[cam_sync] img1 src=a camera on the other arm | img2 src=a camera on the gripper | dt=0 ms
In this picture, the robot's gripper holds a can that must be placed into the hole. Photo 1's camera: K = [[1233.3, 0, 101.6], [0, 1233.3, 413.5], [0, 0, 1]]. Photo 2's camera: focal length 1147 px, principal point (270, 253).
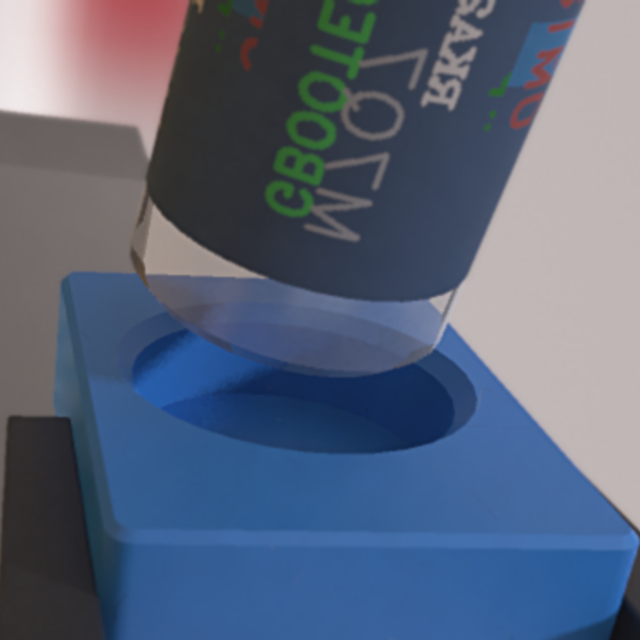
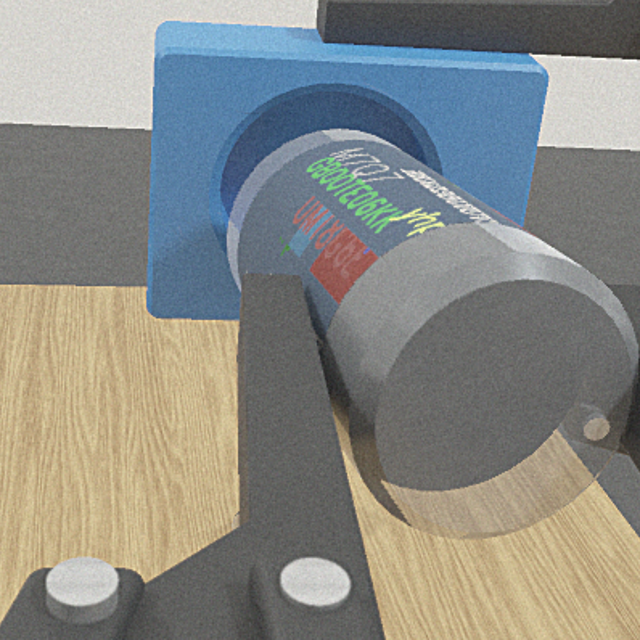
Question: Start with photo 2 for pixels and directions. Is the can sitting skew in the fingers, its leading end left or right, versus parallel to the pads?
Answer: left
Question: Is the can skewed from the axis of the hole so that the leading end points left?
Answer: yes
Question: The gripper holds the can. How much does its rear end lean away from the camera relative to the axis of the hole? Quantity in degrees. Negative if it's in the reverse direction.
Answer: -3
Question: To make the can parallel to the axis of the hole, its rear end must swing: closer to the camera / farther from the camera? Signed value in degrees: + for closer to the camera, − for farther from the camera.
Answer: -3
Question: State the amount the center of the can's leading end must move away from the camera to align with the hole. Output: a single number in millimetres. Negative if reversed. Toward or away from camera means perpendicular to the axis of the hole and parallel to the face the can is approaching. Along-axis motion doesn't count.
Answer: -2
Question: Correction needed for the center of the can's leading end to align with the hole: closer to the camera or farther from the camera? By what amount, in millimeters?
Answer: 2 mm closer
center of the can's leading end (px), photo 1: (280, 297)
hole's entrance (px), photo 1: (293, 368)
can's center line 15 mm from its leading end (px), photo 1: (328, 153)
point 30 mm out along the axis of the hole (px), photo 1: (342, 56)
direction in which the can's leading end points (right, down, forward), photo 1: [-0.21, 0.80, 0.56]
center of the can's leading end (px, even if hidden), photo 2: (327, 230)
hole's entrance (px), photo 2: (327, 197)
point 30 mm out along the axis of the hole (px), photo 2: (357, 287)
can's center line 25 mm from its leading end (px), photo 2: (386, 289)
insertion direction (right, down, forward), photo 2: [-0.08, -0.42, 0.90]
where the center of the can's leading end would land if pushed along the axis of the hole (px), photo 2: (321, 211)
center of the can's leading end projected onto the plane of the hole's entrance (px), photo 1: (270, 365)
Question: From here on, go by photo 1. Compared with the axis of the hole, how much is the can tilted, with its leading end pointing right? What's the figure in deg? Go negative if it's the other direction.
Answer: -9
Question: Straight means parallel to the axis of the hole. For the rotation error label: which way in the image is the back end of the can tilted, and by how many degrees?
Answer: Right, 9°
